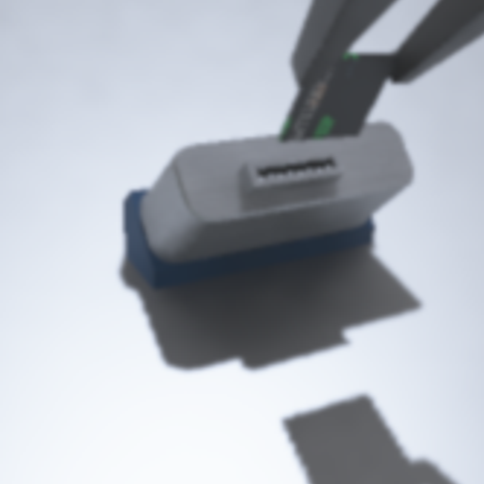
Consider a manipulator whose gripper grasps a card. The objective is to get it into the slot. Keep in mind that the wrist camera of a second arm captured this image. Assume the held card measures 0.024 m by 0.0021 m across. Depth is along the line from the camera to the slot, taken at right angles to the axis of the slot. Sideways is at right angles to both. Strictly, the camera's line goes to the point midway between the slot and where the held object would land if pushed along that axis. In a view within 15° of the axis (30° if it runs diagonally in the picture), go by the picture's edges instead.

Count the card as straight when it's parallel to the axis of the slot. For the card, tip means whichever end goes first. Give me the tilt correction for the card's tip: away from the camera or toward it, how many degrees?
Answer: Away from the camera, 8°
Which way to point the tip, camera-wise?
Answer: Away from the camera.
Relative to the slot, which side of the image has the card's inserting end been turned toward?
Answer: Right
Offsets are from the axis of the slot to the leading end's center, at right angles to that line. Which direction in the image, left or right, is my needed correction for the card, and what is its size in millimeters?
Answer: Right, 2 mm
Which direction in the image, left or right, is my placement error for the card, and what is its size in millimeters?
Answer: Left, 2 mm
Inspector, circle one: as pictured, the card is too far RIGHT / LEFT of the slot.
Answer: Left
